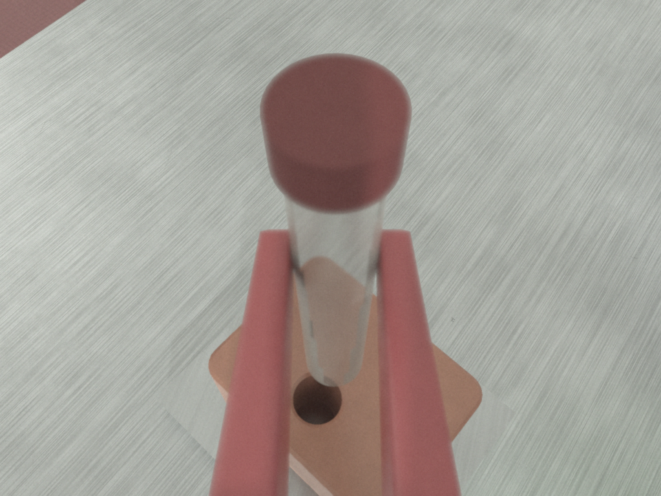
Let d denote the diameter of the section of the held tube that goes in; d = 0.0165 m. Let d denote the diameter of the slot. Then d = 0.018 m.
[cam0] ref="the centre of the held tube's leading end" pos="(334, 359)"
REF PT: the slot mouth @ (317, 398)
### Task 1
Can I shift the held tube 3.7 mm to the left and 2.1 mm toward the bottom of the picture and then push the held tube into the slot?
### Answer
No. Swing the held tube's top 3° to the right, pivoting on its bottom. Then make that move, and slide it straight in.
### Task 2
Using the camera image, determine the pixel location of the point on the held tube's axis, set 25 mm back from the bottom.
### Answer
(334, 330)
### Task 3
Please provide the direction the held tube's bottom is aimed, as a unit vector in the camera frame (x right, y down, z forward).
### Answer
[0.00, 0.48, 0.88]
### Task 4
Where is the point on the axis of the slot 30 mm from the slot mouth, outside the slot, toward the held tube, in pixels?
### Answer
(320, 378)
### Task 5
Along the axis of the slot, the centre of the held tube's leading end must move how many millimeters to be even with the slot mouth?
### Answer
Unclear from nearly end-on: roughly 34 to 56 mm. A look from the side would help.
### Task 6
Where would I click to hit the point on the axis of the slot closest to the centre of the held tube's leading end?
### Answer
(321, 366)
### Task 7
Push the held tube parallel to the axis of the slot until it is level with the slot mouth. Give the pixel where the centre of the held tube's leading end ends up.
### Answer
(327, 392)
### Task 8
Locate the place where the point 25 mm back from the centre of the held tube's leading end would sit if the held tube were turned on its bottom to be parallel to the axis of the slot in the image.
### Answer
(339, 333)
